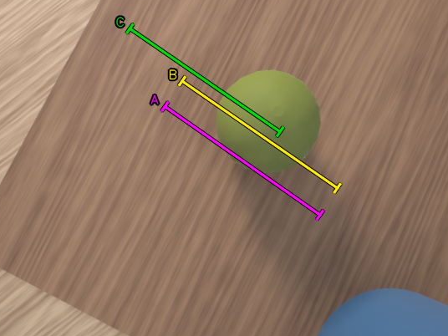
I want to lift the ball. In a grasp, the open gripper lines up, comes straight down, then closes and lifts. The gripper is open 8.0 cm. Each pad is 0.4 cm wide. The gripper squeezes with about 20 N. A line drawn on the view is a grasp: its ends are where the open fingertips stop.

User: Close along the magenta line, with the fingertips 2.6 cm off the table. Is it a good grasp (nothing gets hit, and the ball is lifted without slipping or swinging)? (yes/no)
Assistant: no
